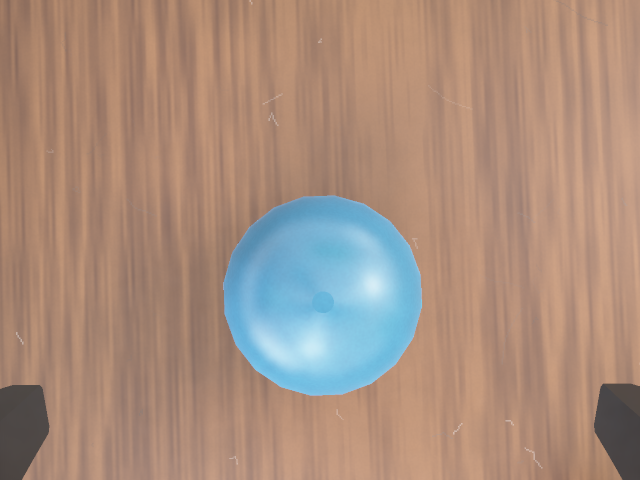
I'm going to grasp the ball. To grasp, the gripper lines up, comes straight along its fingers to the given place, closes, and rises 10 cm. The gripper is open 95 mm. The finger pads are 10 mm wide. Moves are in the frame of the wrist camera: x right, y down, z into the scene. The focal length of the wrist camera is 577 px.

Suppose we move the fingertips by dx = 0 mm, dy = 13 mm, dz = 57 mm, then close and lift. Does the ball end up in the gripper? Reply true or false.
false

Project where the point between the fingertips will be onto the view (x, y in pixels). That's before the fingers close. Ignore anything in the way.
(320, 392)

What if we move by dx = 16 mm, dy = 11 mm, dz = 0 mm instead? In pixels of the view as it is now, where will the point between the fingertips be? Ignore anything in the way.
(415, 468)

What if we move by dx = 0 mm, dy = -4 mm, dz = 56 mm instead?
(320, 330)

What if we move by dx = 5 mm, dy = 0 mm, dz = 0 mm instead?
(352, 406)

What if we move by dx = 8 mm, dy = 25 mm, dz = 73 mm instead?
(348, 419)

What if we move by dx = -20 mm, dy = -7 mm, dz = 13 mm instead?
(220, 352)
